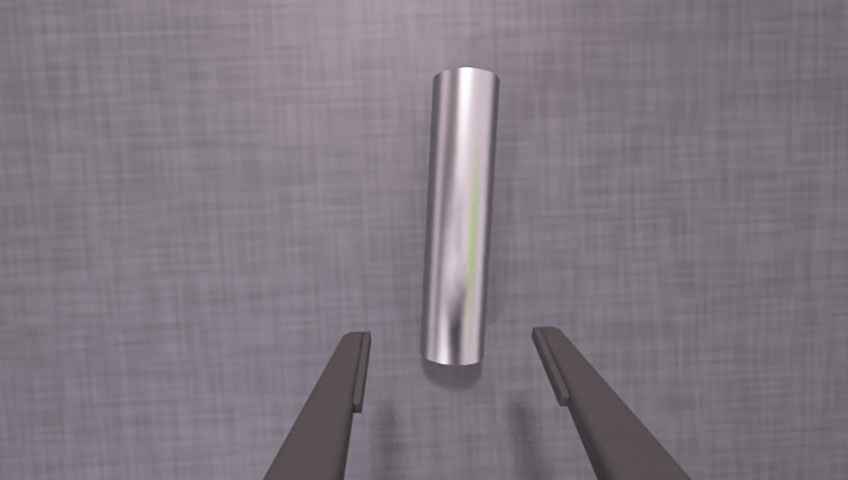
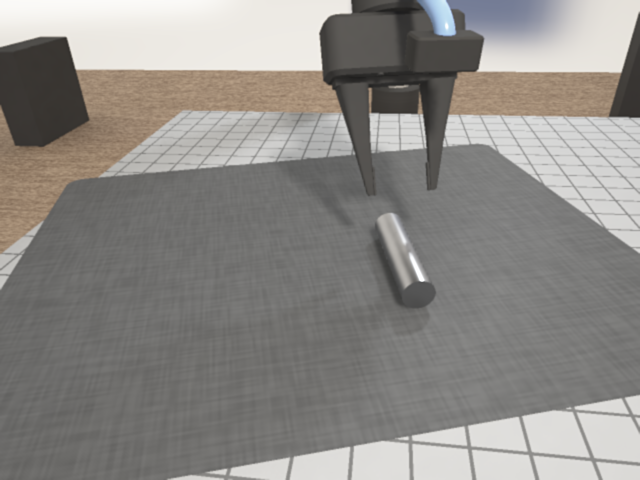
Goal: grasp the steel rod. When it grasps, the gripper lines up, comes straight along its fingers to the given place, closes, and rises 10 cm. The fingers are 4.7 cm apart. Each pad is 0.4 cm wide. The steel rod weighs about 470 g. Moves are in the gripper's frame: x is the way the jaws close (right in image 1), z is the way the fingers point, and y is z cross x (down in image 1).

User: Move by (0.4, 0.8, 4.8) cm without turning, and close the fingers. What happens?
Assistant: It's held firmly, and lifts cleanly.
